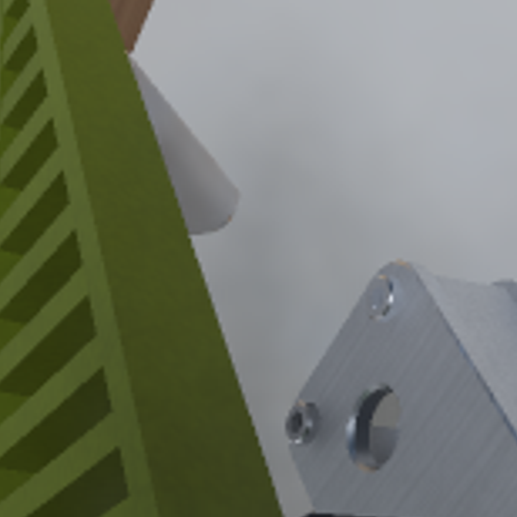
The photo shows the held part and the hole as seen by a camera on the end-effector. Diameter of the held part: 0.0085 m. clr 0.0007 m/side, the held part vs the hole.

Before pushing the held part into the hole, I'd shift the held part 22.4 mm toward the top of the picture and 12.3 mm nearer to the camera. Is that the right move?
Not yet. That move goes the wrong way. Tilt the held part's back end 29° toward the bottom of the picture and 16° further from the camera, pivoting on its tip. Move the held part 22.4 mm toward the bottom of the picture and 12.3 mm nearer to the camera. Then guide it straight in.
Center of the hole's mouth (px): (373, 427)
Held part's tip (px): (216, 216)
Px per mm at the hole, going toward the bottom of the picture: 8.1
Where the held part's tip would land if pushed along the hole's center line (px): (355, 245)
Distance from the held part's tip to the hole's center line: 25.6 mm
